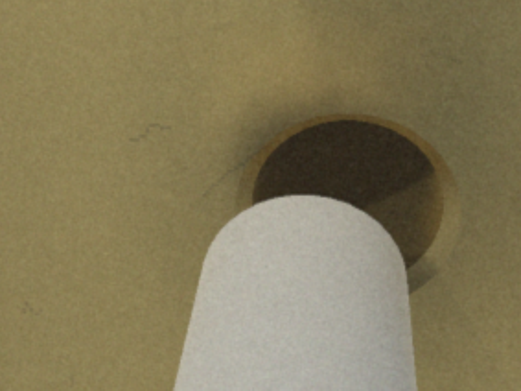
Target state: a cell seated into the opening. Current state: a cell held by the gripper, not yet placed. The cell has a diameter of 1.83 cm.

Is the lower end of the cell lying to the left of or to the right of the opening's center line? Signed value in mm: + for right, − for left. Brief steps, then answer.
Tip at [304, 281], opening at [347, 215]
Gap along the axis ≈ 8.9 mm
Pushed straight in, it lands at [308, 224]
Its miss has a component of 38.8 px left
Scale that way ≈ 10.17 px/mm
Offset = 38.8 / 10.17 = 3.8 mm
=> -3.8
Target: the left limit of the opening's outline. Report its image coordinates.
[250, 211]
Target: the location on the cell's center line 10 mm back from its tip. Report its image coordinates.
[298, 362]
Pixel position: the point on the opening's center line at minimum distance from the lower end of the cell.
[347, 272]
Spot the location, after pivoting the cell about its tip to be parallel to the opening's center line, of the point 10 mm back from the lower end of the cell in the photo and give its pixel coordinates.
[298, 362]
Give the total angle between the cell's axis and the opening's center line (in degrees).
0 degrees
